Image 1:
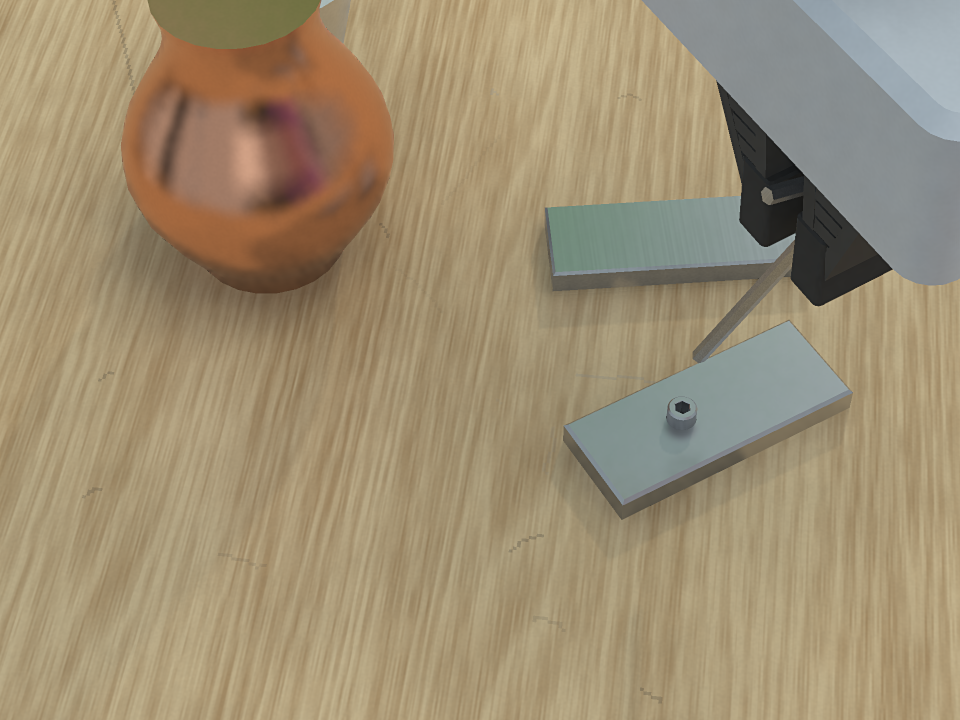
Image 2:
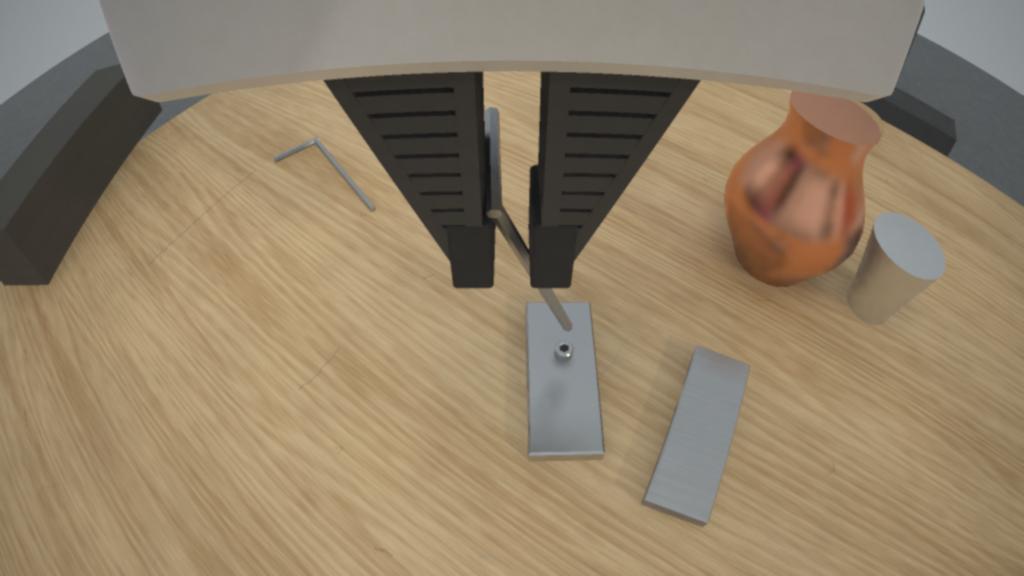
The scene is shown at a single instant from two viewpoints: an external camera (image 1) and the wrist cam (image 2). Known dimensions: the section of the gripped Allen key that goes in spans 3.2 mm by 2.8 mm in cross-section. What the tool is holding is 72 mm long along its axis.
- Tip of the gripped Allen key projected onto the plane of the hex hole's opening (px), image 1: [692, 403]
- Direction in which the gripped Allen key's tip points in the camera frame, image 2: [0.29, 0.39, 0.88]
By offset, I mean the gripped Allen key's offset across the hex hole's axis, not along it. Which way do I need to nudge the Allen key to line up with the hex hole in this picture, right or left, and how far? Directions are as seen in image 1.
Left, 1.9 mm
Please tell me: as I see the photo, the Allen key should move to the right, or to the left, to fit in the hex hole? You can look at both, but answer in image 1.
To the left
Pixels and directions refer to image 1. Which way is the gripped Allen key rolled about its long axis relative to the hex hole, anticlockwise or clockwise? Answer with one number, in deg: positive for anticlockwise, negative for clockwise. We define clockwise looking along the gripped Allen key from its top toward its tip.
0
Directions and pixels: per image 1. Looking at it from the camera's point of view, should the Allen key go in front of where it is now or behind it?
front
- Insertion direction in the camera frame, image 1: [0.02, 0.62, 0.79]
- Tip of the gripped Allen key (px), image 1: [698, 357]
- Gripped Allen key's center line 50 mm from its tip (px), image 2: [523, 254]
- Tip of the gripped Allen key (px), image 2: [568, 327]
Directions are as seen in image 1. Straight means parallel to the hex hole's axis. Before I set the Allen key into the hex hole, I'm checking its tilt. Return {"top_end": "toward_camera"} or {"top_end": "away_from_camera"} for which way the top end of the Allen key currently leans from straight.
{"top_end": "toward_camera"}
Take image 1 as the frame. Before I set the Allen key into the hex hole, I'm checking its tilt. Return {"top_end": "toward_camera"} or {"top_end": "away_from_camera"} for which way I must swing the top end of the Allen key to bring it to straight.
{"top_end": "away_from_camera"}
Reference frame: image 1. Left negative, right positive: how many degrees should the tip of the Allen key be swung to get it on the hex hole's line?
22°
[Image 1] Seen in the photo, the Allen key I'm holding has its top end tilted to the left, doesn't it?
No
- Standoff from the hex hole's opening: 15.5 mm
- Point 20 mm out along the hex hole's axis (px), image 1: [689, 347]
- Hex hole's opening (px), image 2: [564, 347]
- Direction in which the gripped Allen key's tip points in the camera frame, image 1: [-0.34, 0.47, 0.82]
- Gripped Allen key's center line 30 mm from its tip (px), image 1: [766, 283]
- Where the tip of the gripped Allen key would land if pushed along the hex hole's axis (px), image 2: [564, 353]
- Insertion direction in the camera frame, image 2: [0.00, 0.62, 0.78]
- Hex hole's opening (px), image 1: [682, 407]
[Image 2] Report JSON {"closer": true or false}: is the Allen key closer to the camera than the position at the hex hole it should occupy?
{"closer": true}
